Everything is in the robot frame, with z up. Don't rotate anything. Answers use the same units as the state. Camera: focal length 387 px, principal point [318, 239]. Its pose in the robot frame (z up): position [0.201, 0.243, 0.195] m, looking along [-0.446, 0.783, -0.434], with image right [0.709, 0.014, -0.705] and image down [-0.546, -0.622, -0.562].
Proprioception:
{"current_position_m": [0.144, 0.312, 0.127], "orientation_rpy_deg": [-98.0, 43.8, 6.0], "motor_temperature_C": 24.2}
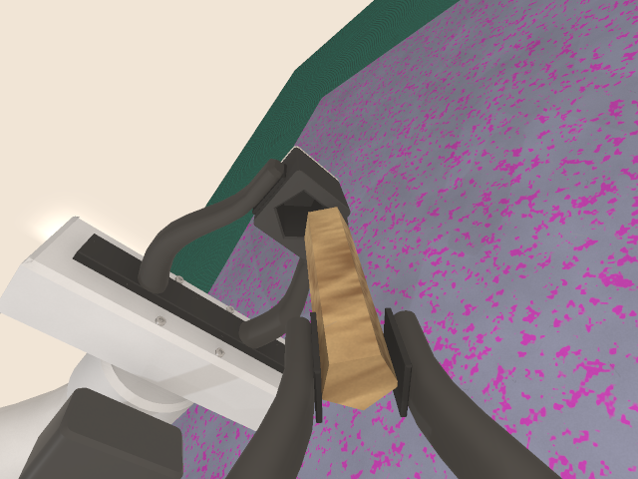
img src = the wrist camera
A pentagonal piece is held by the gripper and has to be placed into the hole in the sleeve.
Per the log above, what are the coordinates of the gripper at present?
[0.144, 0.312, 0.127]
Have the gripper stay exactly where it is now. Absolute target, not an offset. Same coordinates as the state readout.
[0.144, 0.312, 0.127]
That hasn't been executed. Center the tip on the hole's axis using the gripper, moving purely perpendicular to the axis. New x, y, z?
[0.139, 0.312, 0.136]
